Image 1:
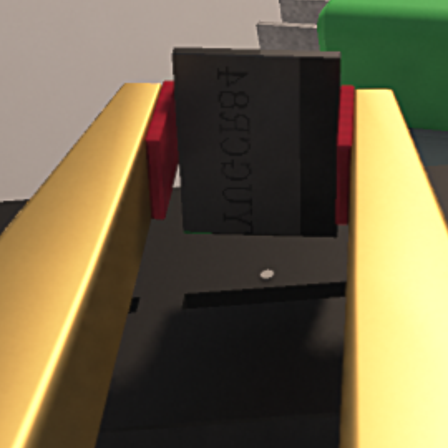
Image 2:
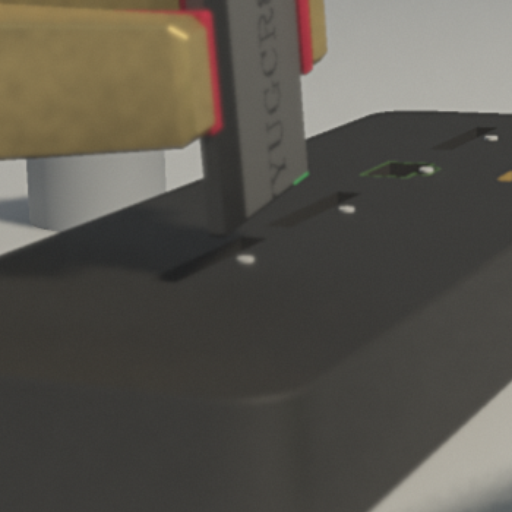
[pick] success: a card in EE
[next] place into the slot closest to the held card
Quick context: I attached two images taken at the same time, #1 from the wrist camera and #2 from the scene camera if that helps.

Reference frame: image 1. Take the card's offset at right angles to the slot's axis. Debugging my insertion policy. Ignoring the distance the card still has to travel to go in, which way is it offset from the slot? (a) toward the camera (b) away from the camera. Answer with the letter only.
b

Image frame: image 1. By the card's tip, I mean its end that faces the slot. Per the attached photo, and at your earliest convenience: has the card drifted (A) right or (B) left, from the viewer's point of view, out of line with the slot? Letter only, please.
A

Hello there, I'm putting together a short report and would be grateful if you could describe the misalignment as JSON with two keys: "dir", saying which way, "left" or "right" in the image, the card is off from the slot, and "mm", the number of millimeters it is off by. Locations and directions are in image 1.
{"dir": "right", "mm": 1.2}

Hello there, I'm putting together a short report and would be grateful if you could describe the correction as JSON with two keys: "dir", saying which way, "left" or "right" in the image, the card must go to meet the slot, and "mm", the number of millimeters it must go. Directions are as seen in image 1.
{"dir": "left", "mm": 1.2}

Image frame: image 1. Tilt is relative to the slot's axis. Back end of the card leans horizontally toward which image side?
Right

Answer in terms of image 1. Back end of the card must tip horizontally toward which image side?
Left

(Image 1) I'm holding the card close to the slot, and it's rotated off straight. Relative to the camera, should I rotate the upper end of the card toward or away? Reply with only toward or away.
away
